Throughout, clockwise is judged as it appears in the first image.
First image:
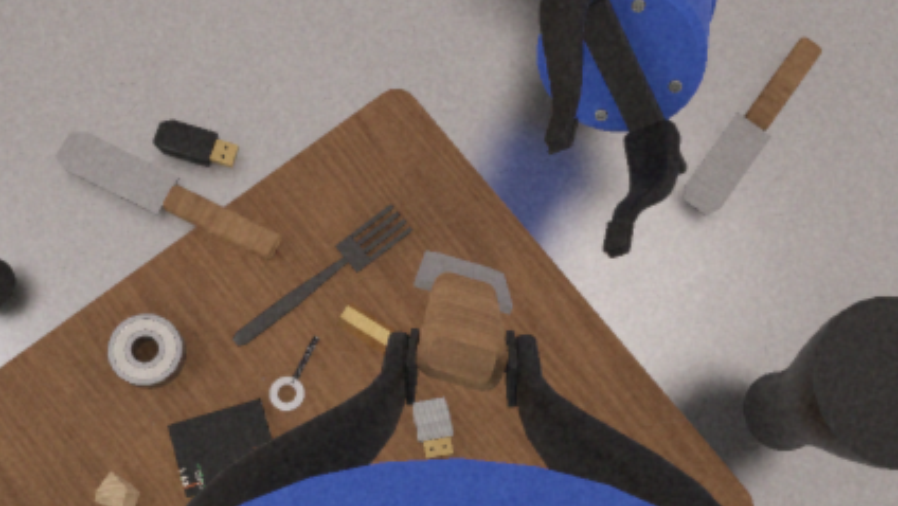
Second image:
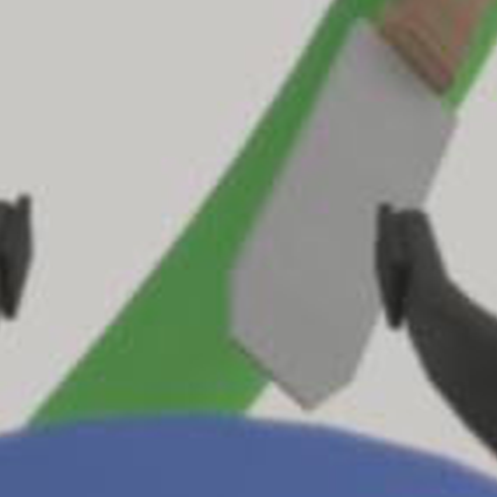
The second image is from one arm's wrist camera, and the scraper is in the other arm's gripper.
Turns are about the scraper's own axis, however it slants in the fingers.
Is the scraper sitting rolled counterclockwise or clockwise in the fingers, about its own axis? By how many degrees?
Clockwise, 15°
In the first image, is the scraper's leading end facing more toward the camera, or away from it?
Away
